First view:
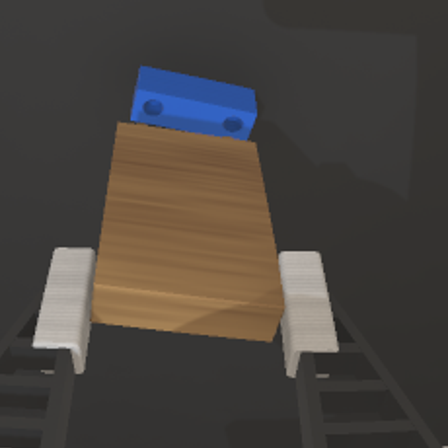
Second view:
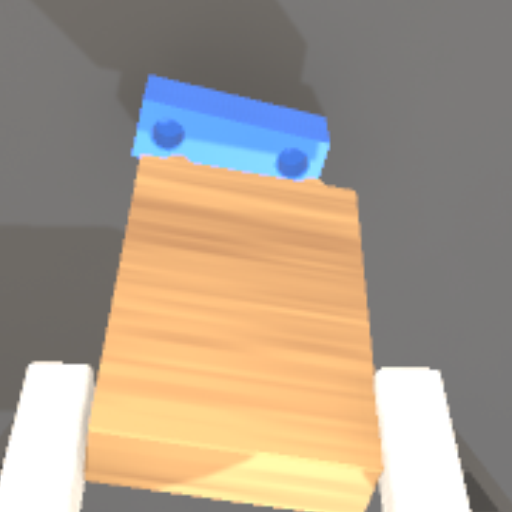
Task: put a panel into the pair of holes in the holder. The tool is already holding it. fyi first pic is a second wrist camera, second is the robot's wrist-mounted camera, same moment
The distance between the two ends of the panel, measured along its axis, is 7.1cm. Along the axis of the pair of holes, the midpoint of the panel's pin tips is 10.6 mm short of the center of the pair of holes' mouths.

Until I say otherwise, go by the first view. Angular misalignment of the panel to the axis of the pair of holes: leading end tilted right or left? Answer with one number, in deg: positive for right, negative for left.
-1.3
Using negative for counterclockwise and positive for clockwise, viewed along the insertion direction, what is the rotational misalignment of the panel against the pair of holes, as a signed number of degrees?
-3.6°
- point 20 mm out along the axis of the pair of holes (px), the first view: (193, 159)
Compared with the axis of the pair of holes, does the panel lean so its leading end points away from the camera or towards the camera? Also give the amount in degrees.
away, 8.0 degrees
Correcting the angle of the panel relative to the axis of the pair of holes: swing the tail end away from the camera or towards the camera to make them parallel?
away
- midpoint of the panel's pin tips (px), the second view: (244, 176)
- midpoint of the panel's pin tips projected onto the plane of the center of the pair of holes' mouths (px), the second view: (244, 153)
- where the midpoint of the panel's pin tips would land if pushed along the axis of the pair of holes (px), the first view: (184, 115)
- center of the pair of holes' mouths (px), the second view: (230, 149)
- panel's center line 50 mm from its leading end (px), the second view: (235, 364)
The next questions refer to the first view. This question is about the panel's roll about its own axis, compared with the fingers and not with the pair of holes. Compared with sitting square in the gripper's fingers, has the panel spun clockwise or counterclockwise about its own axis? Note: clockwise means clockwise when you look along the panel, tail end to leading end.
clockwise
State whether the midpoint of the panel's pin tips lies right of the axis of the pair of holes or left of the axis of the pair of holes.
left
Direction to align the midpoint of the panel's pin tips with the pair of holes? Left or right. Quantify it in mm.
right, 2.8 mm
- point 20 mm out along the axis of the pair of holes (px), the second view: (228, 196)
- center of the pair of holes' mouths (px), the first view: (193, 116)
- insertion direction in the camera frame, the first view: [0.01, -0.73, 0.68]
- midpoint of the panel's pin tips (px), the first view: (183, 136)
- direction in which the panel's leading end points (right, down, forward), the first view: [-0.01, -0.63, 0.77]
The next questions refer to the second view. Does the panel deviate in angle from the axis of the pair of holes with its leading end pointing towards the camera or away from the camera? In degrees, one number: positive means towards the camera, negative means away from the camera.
8.0
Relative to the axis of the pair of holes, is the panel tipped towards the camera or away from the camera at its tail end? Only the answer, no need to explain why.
away
